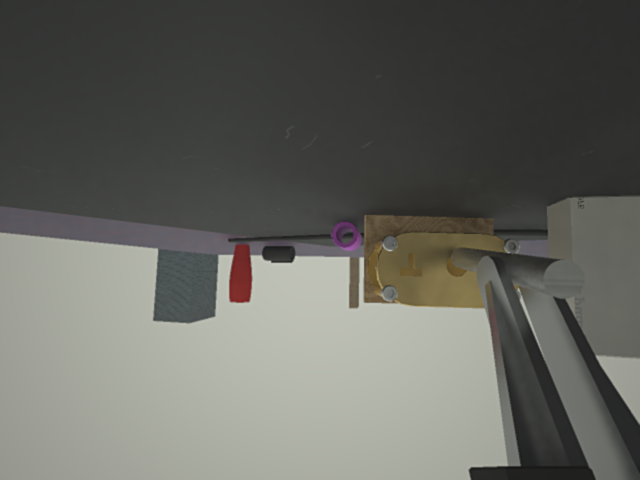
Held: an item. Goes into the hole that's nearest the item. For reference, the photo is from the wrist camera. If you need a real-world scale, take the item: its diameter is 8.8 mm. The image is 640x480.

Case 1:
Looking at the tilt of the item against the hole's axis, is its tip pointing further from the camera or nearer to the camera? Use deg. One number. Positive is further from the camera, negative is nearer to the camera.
5
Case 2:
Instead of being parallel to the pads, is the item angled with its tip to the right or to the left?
right
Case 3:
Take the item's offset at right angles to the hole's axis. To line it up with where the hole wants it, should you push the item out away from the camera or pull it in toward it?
Pull in
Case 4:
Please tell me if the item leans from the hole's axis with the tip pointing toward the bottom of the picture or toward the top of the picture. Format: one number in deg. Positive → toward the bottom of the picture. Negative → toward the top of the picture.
-6
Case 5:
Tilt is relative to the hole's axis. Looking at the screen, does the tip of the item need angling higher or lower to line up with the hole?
Lower
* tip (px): (461, 257)
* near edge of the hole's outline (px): (446, 266)
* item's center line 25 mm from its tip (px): (487, 263)
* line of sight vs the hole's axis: 23°
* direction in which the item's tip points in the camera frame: [0.07, -0.02, 1.00]
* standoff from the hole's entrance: 2 mm
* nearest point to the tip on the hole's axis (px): (459, 265)
